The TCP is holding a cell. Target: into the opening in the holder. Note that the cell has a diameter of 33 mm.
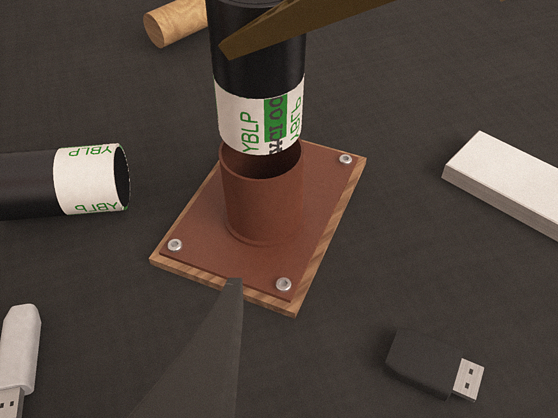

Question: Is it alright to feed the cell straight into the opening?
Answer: Yes. It's lined up and straight, so guide it straight in.
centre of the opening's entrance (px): (261, 150)
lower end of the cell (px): (260, 126)
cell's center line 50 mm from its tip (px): (257, 11)
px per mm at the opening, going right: 2.4
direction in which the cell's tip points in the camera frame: [-0.01, 0.63, 0.78]
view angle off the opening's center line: 47°
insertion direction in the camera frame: [0.01, 0.64, 0.77]
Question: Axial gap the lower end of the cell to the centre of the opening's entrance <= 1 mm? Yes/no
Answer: no
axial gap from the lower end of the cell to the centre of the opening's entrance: 12.9 mm
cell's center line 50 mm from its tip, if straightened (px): (253, 10)
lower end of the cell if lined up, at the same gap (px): (260, 126)
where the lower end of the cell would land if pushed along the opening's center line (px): (261, 150)
